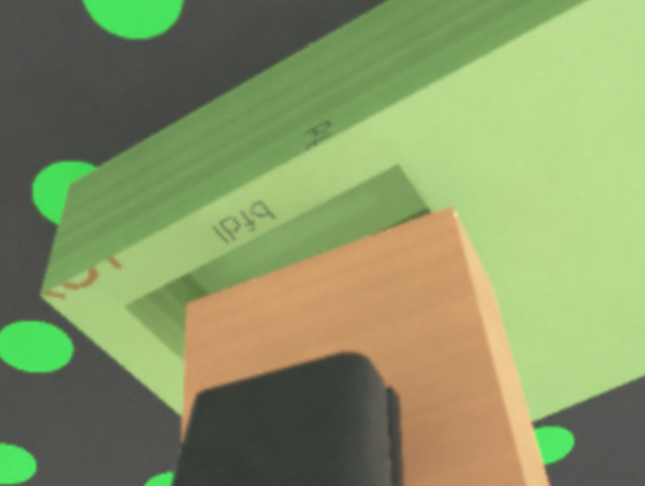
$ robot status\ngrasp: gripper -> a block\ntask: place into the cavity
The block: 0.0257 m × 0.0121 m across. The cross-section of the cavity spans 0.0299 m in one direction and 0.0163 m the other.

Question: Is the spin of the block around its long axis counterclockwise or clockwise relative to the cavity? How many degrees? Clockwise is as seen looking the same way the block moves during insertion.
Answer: clockwise, 6°

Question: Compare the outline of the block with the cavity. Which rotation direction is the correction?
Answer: Counterclockwise

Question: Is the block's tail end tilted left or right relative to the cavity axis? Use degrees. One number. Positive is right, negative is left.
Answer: 0

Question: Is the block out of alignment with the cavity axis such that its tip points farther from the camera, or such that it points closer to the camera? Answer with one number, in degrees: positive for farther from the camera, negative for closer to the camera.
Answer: -6

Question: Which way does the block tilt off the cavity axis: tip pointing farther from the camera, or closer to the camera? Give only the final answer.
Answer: closer

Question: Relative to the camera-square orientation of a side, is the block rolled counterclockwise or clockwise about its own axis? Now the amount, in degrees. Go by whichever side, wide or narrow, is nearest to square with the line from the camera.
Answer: counterclockwise, 19°

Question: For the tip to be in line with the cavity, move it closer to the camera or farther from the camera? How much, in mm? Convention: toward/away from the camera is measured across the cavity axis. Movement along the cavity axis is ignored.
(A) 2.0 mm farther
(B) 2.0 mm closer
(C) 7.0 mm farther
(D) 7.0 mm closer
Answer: A
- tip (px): (341, 290)
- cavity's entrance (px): (301, 292)
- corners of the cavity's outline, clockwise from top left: (122, 306), (398, 163), (475, 277), (222, 397)
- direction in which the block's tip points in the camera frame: [-0.10, -0.70, 0.70]
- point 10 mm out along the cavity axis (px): (307, 370)
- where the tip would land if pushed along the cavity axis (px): (338, 272)
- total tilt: 6°
